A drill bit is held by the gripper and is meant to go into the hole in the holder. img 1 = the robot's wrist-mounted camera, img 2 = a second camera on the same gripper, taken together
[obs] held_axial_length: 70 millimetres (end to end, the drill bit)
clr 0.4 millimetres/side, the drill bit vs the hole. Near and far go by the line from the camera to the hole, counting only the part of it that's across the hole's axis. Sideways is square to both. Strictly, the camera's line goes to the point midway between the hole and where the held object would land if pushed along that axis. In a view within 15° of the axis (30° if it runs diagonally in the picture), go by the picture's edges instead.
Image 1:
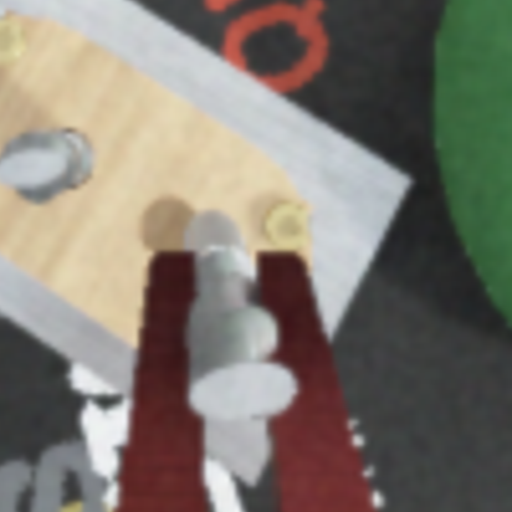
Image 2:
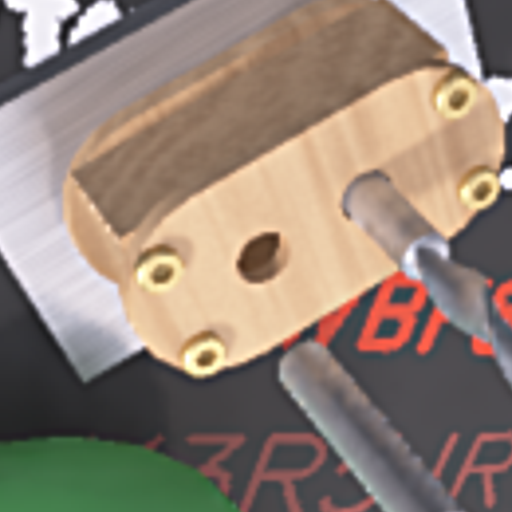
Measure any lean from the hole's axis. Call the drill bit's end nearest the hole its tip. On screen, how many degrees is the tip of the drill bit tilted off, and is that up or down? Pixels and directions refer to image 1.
3°, up
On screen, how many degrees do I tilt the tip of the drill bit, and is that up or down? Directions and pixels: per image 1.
3°, down
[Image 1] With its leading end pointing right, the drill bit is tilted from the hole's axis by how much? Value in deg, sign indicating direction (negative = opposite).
1
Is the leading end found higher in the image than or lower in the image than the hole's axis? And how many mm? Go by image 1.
0 mm
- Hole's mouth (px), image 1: (169,227)
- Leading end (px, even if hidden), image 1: (213,239)
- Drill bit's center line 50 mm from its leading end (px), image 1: (229,326)
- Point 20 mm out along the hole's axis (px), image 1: (172,240)
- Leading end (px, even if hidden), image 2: (301,362)
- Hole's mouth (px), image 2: (263,258)
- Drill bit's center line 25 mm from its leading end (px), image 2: (414,500)
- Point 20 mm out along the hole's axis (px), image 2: (348,357)
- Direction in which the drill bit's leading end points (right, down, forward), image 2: [-0.49, -0.59, 0.64]
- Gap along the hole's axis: 15 mm
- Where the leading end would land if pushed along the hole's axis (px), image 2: (241,287)
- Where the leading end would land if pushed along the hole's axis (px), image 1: (207,230)
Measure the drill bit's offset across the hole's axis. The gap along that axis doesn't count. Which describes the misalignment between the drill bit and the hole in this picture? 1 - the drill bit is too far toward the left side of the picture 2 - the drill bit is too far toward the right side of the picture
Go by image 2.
1
